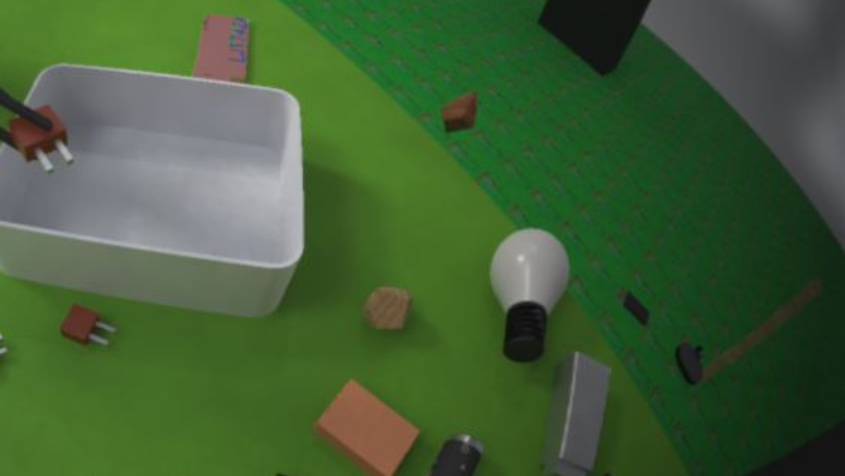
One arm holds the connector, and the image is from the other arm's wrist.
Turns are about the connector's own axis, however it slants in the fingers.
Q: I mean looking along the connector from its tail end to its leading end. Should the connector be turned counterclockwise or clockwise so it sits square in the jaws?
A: Counterclockwise
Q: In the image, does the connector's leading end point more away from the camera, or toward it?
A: Toward
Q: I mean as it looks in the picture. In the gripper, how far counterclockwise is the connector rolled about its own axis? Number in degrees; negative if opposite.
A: 21
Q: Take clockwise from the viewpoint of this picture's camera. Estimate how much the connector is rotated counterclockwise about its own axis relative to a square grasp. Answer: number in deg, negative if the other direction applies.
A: 21
